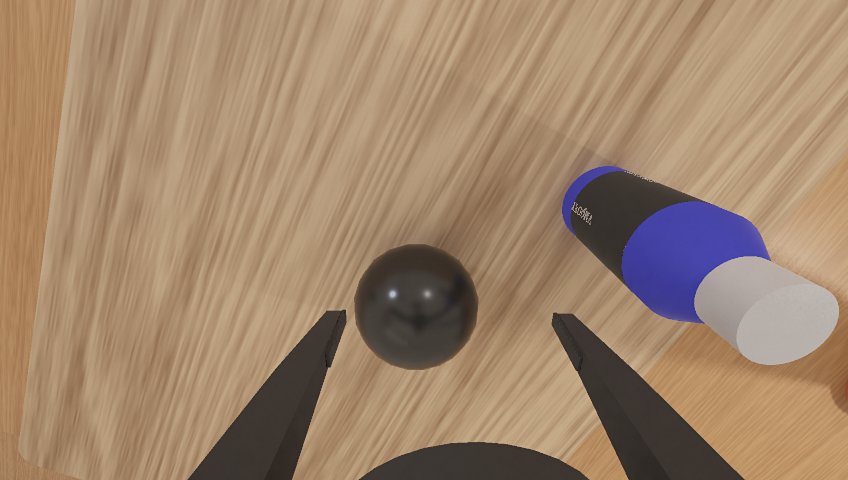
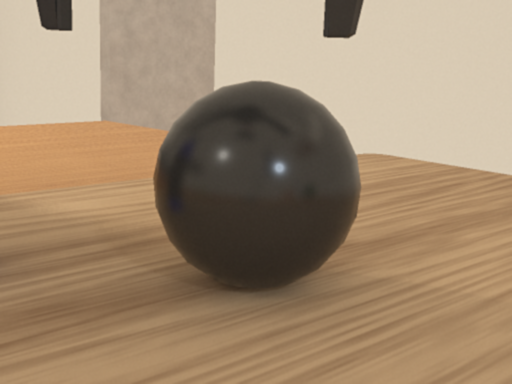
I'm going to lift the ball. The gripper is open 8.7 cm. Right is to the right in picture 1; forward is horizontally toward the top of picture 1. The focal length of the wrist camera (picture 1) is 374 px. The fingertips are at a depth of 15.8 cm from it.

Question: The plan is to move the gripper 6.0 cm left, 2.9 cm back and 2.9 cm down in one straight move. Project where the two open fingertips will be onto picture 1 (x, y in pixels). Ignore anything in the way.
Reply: (247, 330) and (412, 333)

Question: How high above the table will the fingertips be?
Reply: 5.5 cm

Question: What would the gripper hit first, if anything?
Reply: The ball
